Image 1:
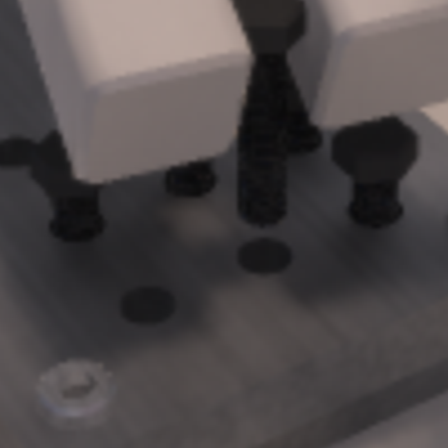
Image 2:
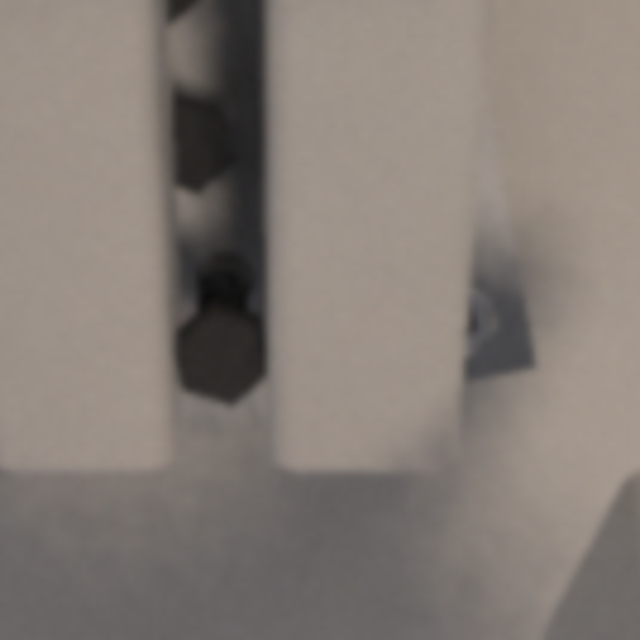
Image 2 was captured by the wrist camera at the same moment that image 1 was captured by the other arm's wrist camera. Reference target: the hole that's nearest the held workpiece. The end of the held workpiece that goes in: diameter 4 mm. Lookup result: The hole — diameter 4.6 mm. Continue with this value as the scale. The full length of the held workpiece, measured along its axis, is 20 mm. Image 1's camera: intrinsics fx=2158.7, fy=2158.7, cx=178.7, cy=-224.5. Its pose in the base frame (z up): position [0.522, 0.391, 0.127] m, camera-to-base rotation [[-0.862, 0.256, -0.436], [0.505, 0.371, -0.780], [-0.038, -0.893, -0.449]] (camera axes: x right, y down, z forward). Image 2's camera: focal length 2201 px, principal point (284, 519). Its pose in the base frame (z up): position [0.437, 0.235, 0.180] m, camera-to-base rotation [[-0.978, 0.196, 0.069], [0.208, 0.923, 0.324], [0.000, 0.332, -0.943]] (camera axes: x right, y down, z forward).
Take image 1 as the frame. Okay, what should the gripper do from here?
It's lined up and straight, so push it straight in.
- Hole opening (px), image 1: (264, 256)
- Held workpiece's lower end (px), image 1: (262, 213)
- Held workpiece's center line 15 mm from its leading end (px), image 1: (261, 56)
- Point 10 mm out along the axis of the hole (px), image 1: (262, 156)
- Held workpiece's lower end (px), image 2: (222, 293)
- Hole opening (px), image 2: (225, 279)
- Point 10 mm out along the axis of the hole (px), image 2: (222, 310)
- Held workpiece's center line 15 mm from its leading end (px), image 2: (222, 340)
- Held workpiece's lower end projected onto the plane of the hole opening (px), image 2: (224, 280)
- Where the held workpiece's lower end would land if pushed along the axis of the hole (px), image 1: (263, 257)

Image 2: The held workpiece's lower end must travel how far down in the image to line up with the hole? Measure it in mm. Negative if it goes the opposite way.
-0.1

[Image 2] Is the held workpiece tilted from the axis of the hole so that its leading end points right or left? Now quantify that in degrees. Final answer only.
Left, 1 degree
